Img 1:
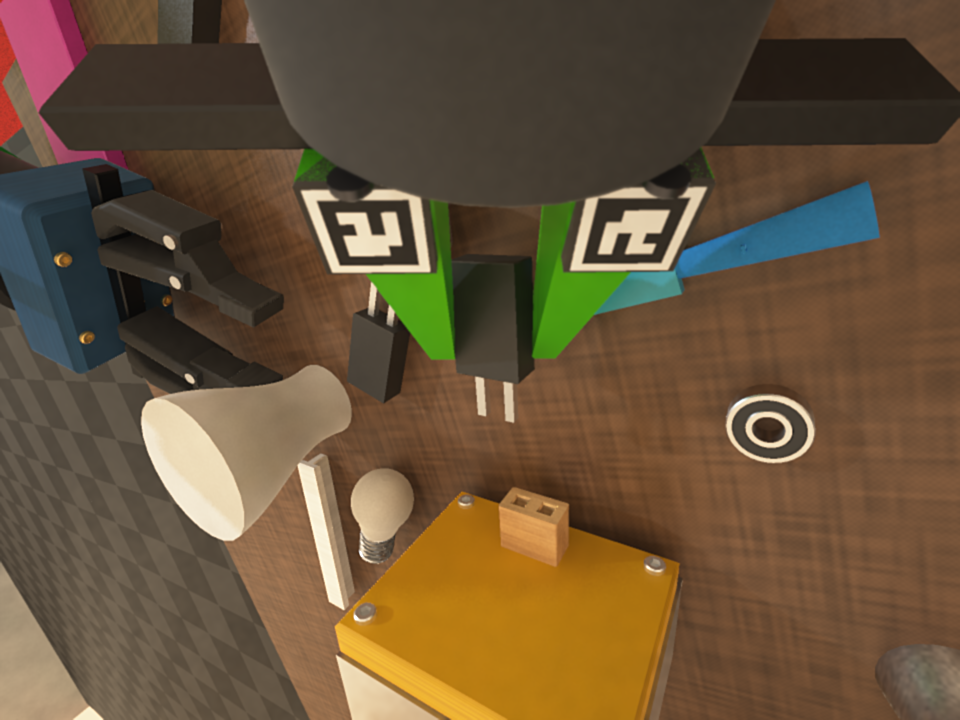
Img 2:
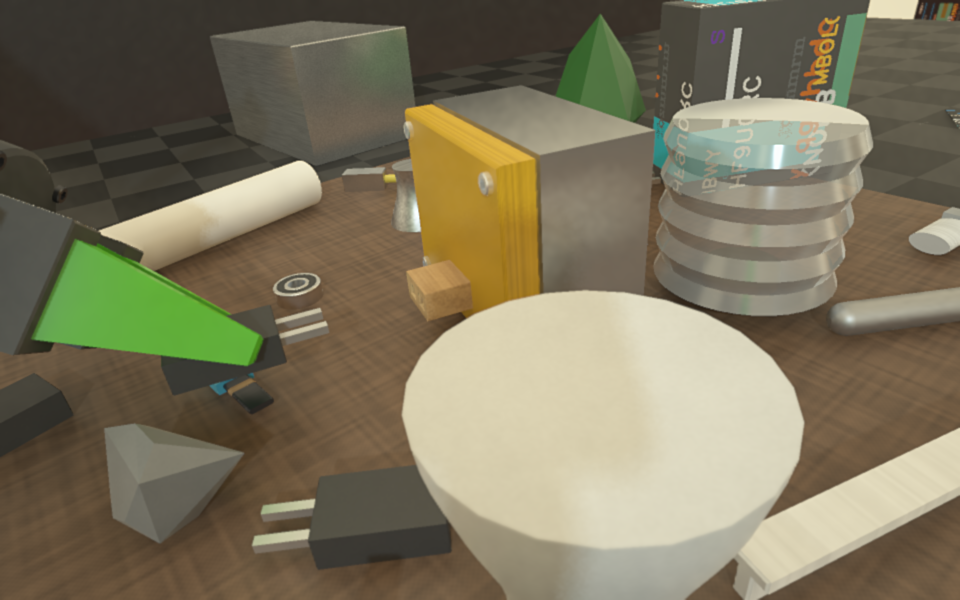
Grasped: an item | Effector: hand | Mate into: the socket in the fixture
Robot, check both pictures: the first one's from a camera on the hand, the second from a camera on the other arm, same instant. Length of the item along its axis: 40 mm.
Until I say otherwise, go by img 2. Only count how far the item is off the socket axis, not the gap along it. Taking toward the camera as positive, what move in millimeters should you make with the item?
-9 mm
